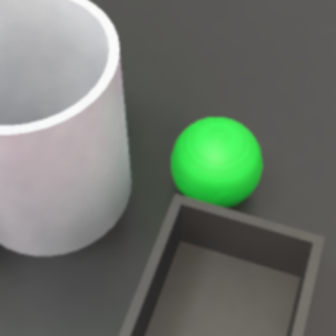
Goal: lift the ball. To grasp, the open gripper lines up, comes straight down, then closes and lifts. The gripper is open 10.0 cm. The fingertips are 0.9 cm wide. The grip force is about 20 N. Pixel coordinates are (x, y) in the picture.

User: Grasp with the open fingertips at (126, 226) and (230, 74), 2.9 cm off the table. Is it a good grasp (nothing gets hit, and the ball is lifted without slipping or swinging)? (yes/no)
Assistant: no
